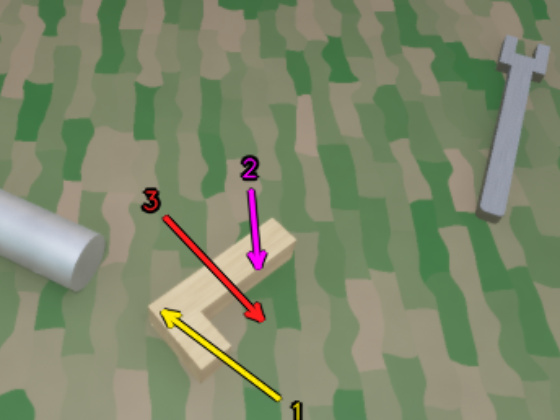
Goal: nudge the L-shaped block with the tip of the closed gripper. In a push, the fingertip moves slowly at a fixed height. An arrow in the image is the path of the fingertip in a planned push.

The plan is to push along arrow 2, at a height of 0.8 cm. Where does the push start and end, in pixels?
From (251, 191) to (258, 266)

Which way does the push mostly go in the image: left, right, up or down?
down

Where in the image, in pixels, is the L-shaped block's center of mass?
(219, 294)

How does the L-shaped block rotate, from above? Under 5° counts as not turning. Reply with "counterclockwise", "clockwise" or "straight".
clockwise
